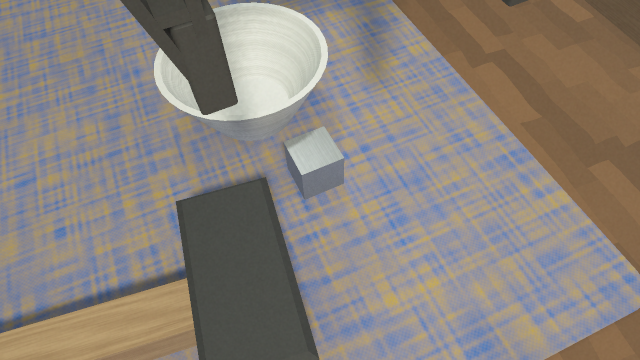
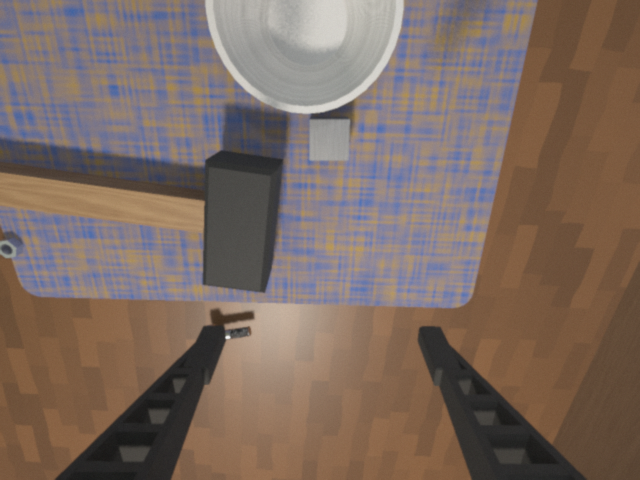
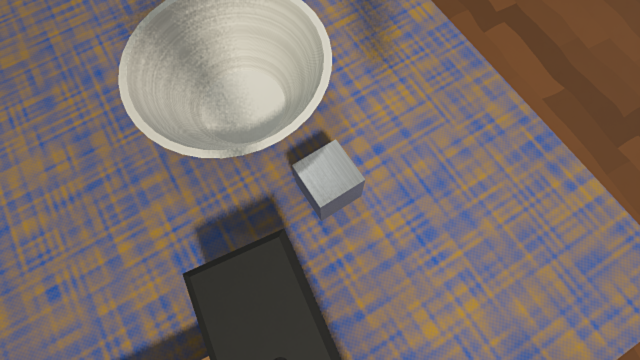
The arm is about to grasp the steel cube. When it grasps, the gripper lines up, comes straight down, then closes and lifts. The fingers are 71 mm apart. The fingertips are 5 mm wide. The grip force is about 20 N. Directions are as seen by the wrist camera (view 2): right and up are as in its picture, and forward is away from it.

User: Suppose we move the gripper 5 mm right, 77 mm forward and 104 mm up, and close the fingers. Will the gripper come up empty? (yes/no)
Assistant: no

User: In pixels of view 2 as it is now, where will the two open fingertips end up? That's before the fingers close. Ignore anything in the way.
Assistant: [268, 121] and [390, 121]
